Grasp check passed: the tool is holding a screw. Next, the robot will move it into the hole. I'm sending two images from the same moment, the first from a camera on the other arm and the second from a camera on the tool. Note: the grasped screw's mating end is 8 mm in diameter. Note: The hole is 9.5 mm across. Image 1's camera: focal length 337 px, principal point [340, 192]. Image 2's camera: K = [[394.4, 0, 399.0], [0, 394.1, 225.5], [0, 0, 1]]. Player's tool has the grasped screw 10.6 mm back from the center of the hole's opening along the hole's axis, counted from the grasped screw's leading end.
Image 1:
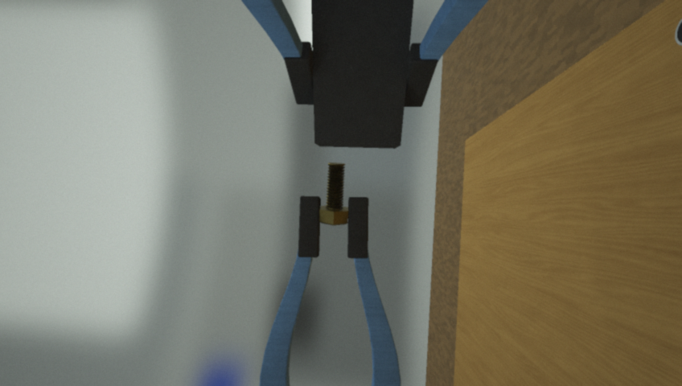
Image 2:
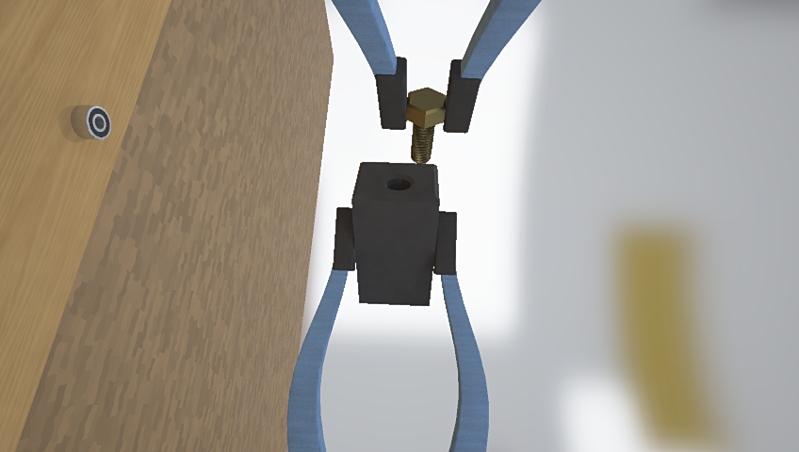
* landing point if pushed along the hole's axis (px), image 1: [336, 139]
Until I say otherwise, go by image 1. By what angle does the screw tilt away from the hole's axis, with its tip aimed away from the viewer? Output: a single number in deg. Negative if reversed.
16
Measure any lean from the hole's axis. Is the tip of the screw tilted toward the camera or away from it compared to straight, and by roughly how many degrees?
Away from the camera, 16°
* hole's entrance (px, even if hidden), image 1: [355, 141]
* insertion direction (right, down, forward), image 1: [0.01, -0.90, -0.43]
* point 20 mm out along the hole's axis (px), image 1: [354, 184]
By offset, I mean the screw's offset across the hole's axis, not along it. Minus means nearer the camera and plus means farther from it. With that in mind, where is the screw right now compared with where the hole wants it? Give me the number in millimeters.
+2 mm
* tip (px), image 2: [420, 156]
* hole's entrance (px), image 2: [398, 181]
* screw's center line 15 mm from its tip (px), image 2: [423, 126]
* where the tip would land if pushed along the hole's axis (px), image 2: [419, 180]
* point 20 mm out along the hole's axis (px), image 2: [399, 134]
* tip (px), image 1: [336, 163]
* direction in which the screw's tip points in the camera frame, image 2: [-0.03, 0.57, 0.82]
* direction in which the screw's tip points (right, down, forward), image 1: [0.05, -0.98, -0.17]
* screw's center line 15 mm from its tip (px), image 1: [335, 197]
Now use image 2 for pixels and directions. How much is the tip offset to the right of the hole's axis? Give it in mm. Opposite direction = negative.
8
